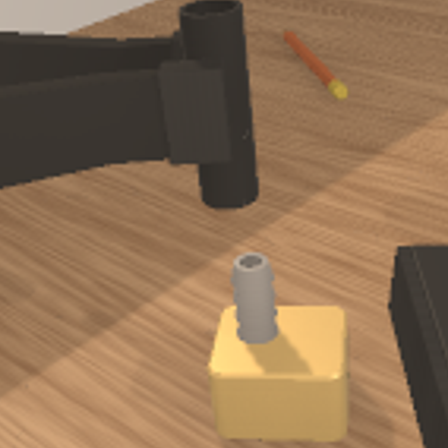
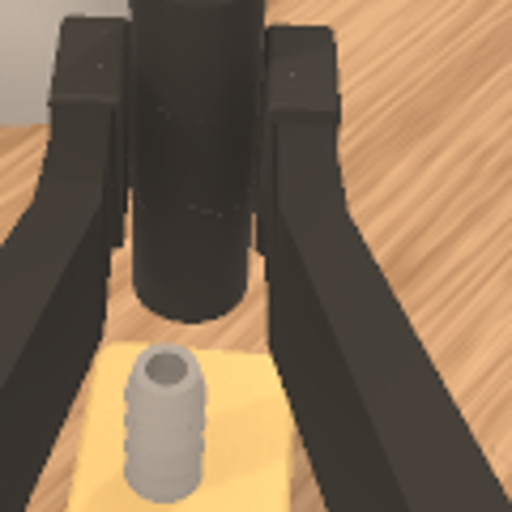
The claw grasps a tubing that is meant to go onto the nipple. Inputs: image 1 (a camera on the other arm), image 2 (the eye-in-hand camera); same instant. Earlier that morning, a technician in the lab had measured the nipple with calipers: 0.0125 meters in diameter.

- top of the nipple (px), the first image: (250, 261)
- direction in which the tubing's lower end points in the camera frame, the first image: [0.10, 0.87, 0.48]
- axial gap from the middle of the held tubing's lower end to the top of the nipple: 22.7 mm
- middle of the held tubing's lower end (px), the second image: (190, 281)

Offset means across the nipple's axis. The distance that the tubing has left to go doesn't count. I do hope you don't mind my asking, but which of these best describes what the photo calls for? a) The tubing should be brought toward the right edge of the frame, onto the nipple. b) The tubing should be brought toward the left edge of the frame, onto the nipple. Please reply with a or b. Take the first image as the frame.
a

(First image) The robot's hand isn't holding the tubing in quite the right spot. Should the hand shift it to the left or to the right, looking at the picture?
It should shift it to the right.
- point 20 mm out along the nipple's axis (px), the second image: (169, 275)
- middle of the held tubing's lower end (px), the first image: (230, 196)
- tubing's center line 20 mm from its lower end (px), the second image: (193, 172)
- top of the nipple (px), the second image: (166, 368)
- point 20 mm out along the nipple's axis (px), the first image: (244, 199)
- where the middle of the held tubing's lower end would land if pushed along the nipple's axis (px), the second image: (185, 388)
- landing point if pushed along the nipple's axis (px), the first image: (238, 267)

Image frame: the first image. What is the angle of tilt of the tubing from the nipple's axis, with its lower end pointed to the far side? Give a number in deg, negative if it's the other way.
-0.6

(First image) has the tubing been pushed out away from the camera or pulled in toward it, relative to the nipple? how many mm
pulled in toward the camera, 2.5 mm

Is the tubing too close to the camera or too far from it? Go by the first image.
Too close
